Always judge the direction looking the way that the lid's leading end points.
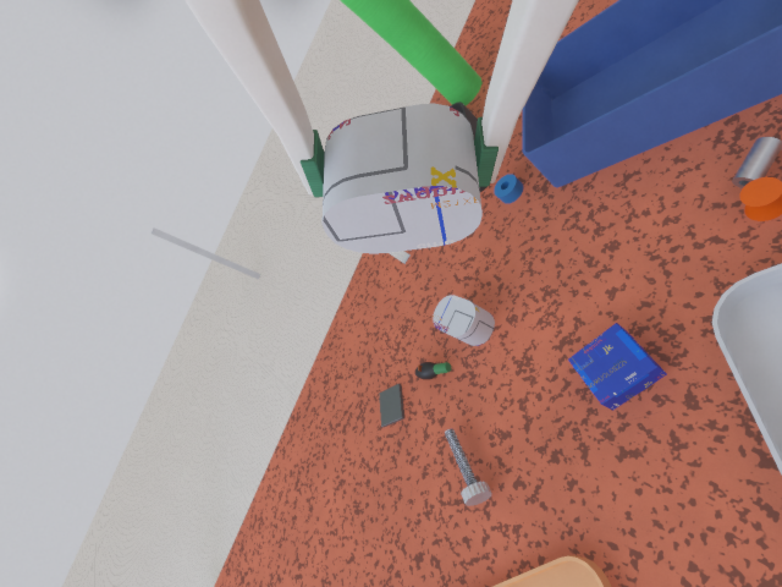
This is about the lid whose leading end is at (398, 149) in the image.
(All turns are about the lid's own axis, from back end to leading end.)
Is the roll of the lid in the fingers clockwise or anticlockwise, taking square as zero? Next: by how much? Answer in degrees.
8.3 deg anticlockwise
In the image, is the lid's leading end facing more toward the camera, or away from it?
Away
